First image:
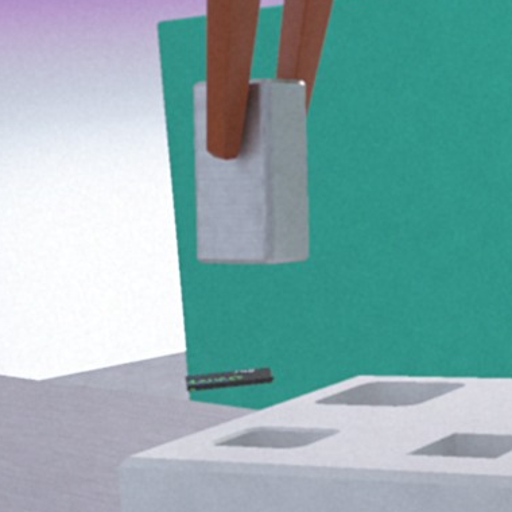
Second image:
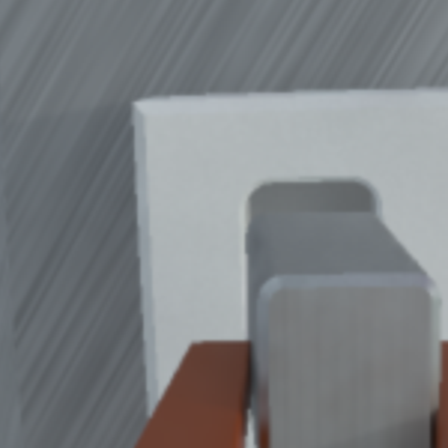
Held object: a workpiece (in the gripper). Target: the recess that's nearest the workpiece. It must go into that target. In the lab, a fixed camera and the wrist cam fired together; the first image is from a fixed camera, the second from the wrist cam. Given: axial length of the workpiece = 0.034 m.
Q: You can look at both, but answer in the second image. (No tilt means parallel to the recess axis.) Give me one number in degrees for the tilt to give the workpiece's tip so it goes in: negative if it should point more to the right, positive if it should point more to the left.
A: -4°

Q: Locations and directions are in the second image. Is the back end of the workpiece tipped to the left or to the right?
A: right

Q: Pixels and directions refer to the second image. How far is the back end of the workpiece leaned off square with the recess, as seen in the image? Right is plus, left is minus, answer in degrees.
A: 4°

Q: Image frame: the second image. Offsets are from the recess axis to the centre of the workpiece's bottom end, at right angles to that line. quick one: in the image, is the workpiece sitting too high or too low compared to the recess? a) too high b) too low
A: a

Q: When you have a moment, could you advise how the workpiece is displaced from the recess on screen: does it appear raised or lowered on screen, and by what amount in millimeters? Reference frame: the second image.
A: Raised, 2 mm

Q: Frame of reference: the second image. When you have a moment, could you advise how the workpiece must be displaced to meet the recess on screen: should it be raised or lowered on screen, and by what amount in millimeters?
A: Lowered, 2 mm
